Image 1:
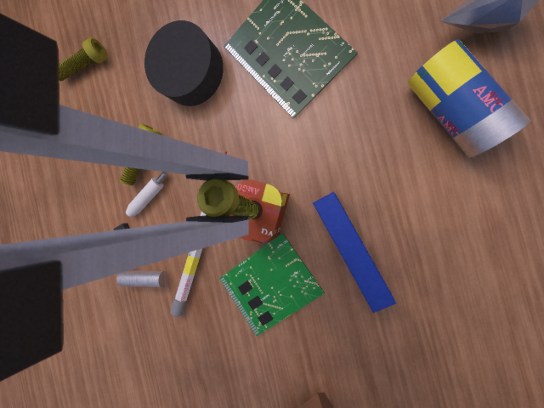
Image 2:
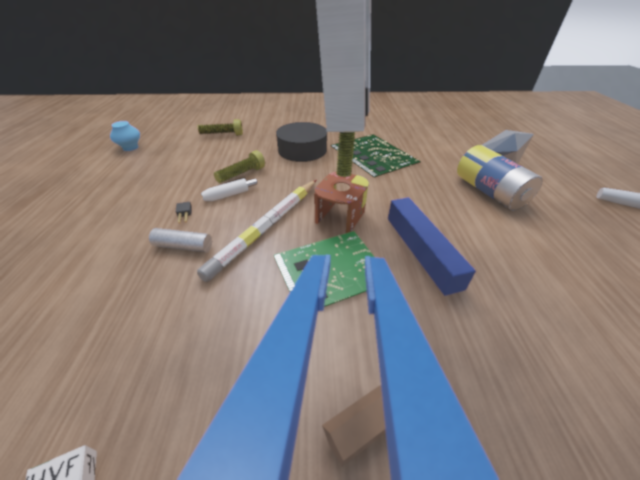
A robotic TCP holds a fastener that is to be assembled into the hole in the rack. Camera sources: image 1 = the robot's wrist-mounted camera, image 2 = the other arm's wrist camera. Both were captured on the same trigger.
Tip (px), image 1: (249, 210)
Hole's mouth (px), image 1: (252, 210)
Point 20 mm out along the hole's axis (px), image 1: (242, 211)
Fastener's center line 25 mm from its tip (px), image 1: (235, 204)
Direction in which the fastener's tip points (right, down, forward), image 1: [0.25, 0.15, 0.96]
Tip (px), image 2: (343, 174)
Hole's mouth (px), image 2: (341, 185)
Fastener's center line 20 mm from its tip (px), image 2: (345, 147)
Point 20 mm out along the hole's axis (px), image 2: (343, 161)
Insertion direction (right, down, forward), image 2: [0.00, 0.74, 0.67]
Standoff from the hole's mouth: 0.0093 m
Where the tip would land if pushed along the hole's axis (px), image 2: (343, 185)
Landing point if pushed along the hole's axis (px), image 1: (254, 209)
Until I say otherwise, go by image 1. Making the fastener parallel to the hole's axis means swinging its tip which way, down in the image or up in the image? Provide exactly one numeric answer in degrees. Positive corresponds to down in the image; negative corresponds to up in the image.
-10
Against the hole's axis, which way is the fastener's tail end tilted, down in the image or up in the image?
Up
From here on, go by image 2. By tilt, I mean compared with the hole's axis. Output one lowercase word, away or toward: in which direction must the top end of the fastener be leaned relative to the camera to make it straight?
toward
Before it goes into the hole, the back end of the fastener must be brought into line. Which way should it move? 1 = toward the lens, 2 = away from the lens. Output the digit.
1
